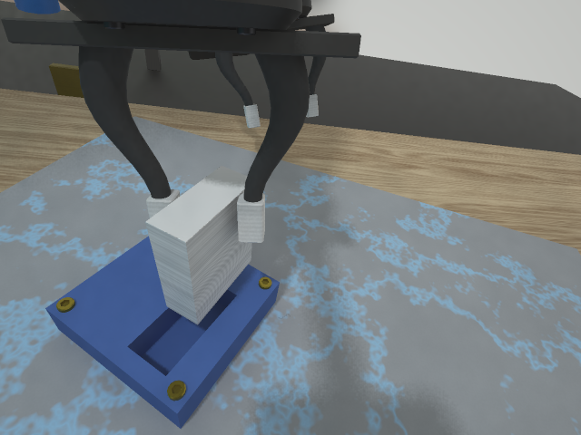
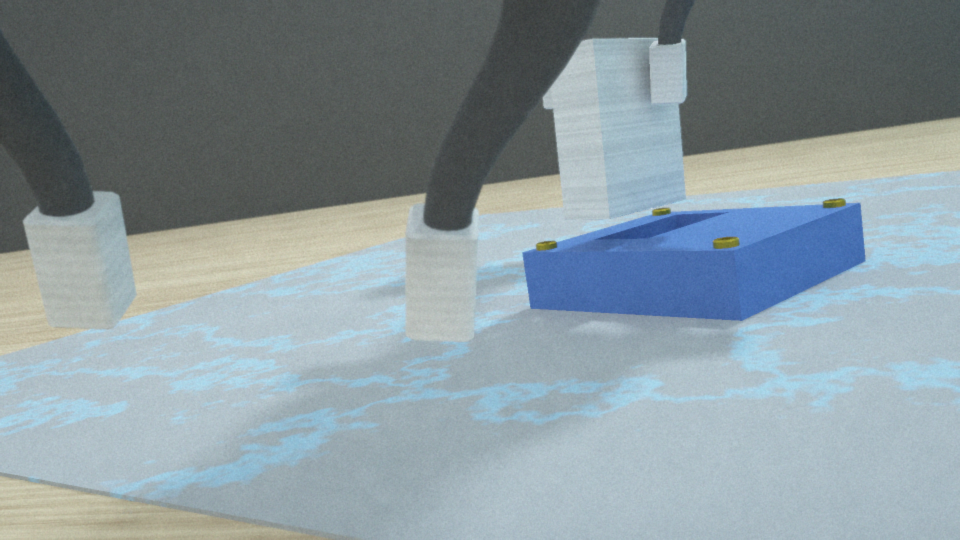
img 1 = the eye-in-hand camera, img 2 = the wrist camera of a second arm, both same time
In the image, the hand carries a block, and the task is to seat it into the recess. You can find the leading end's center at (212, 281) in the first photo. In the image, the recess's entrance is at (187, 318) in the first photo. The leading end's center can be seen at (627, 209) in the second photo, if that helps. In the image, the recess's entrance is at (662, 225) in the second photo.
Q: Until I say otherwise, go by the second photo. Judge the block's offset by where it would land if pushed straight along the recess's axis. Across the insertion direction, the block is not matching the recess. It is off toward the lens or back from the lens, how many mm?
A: Toward the lens, 13.8 mm.
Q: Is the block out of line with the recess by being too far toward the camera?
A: Yes
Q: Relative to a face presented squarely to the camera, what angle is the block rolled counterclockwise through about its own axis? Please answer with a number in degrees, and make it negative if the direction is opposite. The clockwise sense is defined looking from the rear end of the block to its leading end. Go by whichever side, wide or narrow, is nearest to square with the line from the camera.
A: -35.5
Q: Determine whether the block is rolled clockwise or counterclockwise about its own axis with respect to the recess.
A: Counterclockwise
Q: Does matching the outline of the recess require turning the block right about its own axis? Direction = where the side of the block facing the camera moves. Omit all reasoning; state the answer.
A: No
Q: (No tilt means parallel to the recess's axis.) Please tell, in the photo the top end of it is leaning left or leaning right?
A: right
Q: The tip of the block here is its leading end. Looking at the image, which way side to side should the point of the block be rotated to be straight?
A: Right
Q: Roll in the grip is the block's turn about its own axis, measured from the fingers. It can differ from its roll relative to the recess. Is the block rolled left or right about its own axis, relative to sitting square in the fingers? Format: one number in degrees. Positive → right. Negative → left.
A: -26.7
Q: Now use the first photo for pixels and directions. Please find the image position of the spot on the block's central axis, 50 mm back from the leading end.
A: (206, 198)
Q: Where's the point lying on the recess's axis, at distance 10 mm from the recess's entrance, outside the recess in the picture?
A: (185, 306)
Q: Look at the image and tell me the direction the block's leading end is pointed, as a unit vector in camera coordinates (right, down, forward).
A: [-0.12, 0.73, 0.67]
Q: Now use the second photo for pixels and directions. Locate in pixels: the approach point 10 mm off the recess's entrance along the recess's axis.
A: (659, 194)
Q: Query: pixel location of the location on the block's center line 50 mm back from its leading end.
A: (612, 43)
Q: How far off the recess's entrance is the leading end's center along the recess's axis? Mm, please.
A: 8.2 mm
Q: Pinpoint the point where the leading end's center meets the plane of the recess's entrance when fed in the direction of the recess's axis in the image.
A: (630, 235)
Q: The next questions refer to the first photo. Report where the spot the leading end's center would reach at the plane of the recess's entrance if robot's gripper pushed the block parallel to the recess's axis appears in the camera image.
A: (212, 292)
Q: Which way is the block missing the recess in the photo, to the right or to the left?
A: It's missing it to the right.
